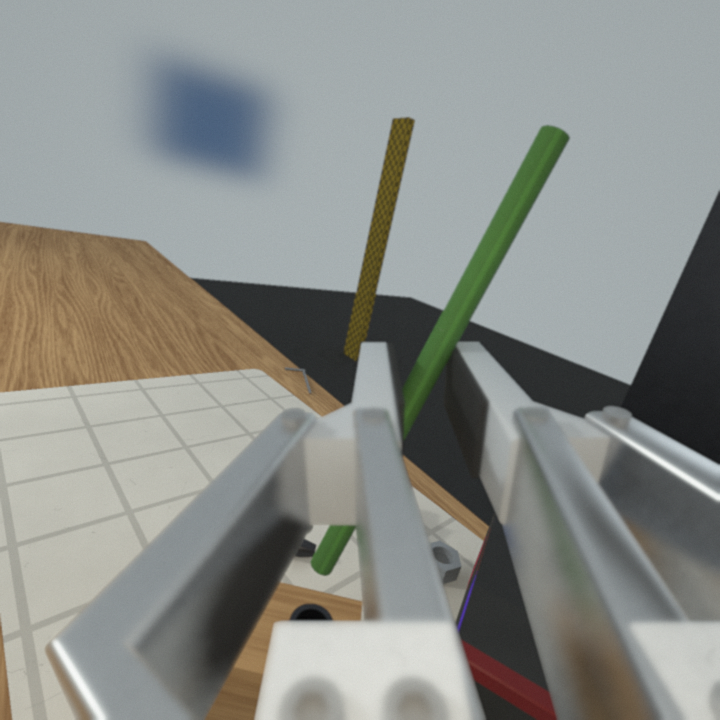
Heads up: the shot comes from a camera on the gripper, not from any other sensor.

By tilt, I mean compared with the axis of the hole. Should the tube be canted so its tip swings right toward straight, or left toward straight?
Right
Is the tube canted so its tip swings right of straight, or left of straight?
Left
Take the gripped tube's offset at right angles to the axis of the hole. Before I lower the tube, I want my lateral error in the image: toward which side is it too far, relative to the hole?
The left.
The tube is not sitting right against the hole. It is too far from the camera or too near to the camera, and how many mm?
Too far from the camera, by 2.7 mm.
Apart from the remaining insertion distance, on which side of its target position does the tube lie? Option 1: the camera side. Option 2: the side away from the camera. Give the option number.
2
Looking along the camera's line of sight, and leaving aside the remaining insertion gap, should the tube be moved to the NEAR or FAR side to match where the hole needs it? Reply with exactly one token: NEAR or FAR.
NEAR
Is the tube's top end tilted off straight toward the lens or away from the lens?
Away from the lens, 6 degrees.
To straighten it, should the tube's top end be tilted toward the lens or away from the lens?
Toward the lens, 6 degrees.
